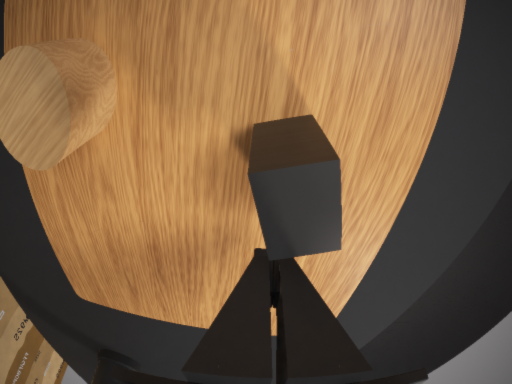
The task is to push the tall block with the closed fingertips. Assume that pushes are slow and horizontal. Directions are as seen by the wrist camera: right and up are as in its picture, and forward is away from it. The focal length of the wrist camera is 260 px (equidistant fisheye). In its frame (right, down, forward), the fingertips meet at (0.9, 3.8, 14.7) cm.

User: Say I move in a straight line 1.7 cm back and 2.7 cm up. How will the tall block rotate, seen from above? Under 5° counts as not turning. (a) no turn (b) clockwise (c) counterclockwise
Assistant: b

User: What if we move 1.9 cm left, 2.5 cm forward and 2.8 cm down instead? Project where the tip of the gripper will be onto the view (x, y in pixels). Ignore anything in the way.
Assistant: (242, 287)

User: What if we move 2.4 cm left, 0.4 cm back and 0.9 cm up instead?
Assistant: (229, 245)

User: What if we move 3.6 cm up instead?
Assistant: (272, 195)

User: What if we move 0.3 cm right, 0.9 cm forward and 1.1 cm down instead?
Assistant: (275, 271)

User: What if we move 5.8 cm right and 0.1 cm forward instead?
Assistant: (364, 254)

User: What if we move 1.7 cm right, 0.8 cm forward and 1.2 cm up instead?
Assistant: (300, 235)

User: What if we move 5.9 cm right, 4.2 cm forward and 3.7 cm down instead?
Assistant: (342, 287)
